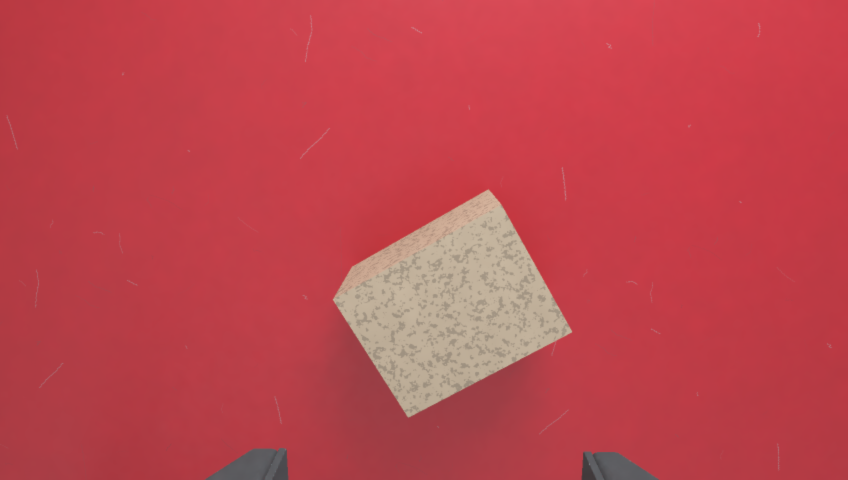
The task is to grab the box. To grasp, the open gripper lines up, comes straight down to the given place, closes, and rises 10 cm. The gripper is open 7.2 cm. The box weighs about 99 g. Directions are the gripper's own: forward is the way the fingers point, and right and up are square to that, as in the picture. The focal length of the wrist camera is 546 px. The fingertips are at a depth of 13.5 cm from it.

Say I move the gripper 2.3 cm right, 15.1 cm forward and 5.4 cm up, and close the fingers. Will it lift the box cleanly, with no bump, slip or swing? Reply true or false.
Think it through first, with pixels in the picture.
Open fingertips: (408, 189) and (553, 189)
Their height above the table: 3.8 cm
Way in: clear.
The fingers overlap it by 2.3 cm from their tips.
They meet a corner or a slope.
That's too steep for friction to hold.
Answer: false

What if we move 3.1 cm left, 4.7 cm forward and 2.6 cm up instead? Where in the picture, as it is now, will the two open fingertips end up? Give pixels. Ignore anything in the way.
(226, 315) and (450, 316)

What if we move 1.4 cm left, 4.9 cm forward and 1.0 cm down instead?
(288, 411) and (500, 413)
